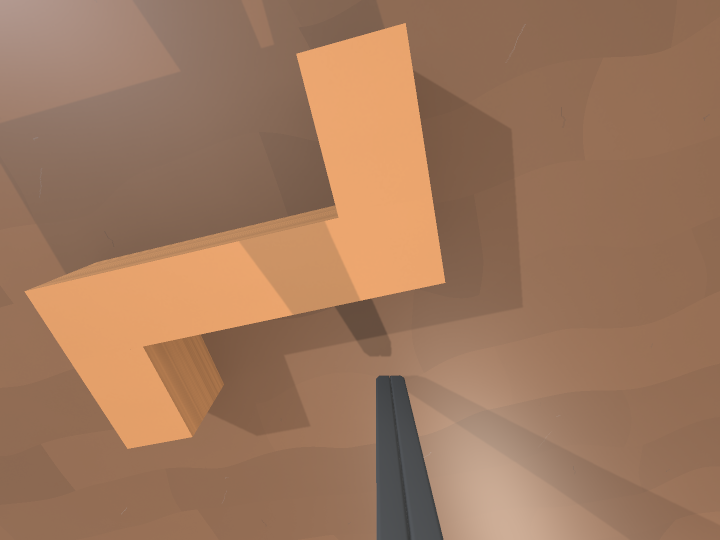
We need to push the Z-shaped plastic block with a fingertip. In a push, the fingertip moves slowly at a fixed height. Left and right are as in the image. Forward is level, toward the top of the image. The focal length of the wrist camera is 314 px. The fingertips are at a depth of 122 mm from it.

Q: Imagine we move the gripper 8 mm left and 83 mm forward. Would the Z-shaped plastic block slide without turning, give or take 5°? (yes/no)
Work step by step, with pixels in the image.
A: The push goes from (389, 378) to (371, 149).
In the image, it goes mostly up.
The center of mass is at (248, 271). Projected to the push's height, it's at (256, 263).
The push's line passes right of the center of mass.
Pushing up, right of the center of mass, turns it counterclockwise.
Answer: no

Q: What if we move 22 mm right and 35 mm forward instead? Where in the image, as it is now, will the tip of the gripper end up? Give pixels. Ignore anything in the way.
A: (456, 298)
